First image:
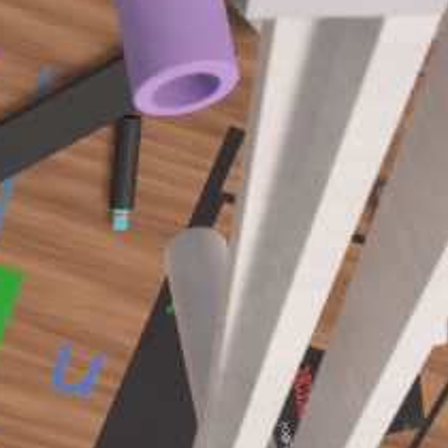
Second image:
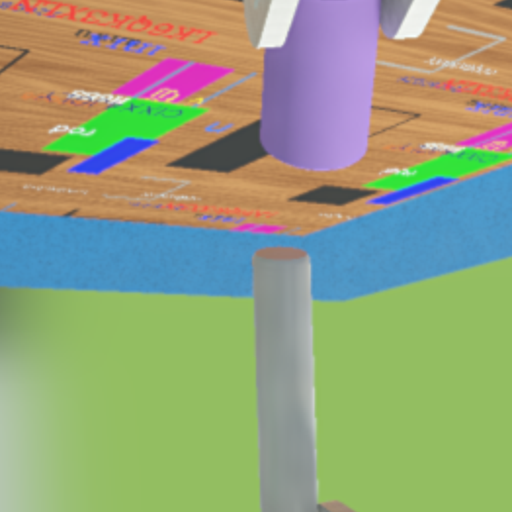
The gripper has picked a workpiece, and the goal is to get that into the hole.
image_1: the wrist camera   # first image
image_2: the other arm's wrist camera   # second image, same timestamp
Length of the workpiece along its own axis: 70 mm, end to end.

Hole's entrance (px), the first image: [185, 90]
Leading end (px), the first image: [194, 247]
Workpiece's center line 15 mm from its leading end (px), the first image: [208, 312]
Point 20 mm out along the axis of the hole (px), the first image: [207, 198]
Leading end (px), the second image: [280, 253]
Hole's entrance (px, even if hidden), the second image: [312, 142]
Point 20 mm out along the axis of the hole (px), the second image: [305, 235]
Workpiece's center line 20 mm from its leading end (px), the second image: [284, 359]
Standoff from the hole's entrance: 27 mm
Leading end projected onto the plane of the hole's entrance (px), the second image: [288, 131]
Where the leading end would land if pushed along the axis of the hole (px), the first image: [166, 105]

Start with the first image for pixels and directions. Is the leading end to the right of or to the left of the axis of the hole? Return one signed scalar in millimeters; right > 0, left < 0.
-4

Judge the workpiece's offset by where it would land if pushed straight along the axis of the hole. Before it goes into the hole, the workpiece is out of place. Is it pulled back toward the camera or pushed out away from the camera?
Pushed out

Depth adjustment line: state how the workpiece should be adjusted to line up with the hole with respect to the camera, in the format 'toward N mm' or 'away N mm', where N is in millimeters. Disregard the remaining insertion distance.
toward 4 mm

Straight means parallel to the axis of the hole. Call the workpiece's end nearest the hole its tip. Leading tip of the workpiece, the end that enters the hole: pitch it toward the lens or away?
Toward the lens

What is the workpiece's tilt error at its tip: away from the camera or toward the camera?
The tip is off by 24° away from the camera.

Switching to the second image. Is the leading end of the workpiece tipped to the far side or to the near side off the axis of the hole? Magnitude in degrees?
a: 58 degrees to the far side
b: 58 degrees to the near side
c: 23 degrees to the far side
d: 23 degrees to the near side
c

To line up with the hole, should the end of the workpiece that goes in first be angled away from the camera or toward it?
toward
